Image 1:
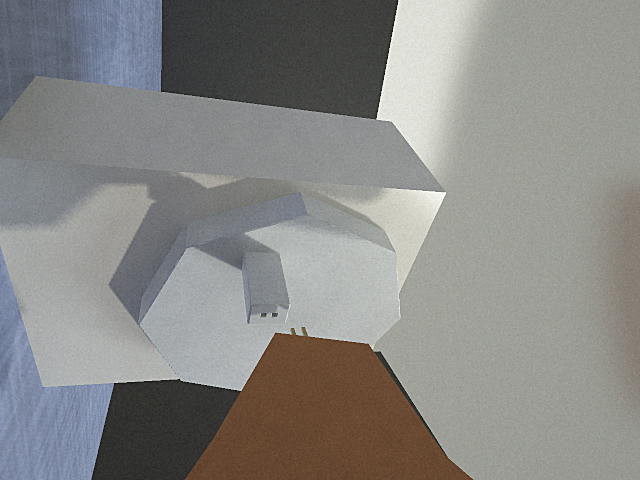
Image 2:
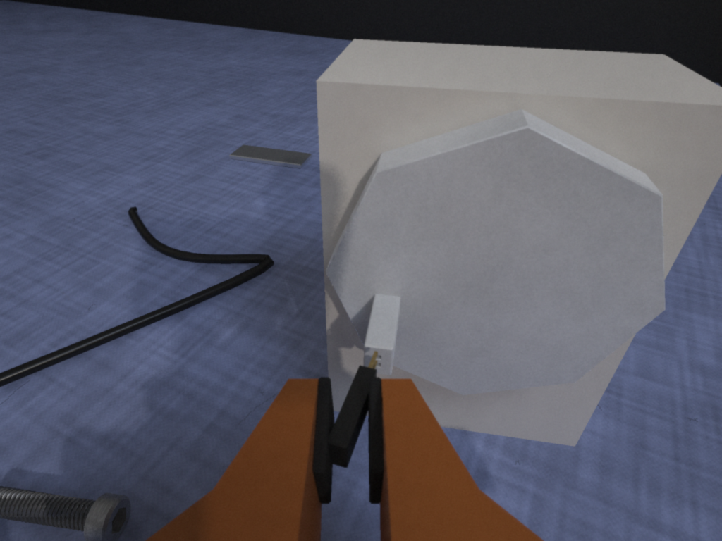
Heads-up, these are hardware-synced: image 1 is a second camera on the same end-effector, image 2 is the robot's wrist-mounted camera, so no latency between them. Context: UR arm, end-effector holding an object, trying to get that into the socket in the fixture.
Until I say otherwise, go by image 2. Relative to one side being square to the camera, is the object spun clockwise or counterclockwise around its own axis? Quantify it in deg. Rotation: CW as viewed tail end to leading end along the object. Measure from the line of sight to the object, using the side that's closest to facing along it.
Counterclockwise, 13°
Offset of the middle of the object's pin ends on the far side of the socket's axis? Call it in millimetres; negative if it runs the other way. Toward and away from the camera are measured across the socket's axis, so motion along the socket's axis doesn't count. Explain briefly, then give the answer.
Image 2: leading end at [376, 357], socket at [377, 361]
Image 1: leading end at [297, 328], socket at [269, 315]
Let g be the gap along the axis, d the offset away from image 2's camera, and s the offset to the right in image 2
s ≈ -0.6 mm
In image 2 it looks -0.8 mm out along the axis: 0.75 g + 0.66 d = -0.8
In image 1 it looks 5.8 mm across the axis (right is positive): -0.95 d - 0.32 s = 5.8
Solving: g = 4.1 mm, d = -5.9 mm
Answer: -5.9
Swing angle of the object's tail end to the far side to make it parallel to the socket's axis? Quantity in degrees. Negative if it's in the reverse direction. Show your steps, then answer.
Leading end at [376, 357]
20 mm back along its center line: [345, 434]
If it were straight, that would be at [361, 441]
The difference has a component of 2.4 px to the near side
At about 3.23 px/mm, that's 2.4 / 3.23 = 0.7 mm
Its tail end leans asin(0.7 / 20) = 2° that way, so its leading end points to the far side
Answer: 2
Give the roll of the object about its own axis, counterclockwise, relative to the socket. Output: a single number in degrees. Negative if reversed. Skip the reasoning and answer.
0
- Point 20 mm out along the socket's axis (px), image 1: [281, 394]
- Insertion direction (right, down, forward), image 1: [-0.21, -0.64, 0.74]
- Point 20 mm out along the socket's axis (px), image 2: [364, 439]
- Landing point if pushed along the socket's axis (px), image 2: [378, 342]
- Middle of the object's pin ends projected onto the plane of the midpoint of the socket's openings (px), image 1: [294, 314]
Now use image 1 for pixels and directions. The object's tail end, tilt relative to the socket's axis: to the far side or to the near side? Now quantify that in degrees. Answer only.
Near side, 7°
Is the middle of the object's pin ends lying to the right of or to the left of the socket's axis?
Right
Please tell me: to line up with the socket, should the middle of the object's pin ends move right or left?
Left
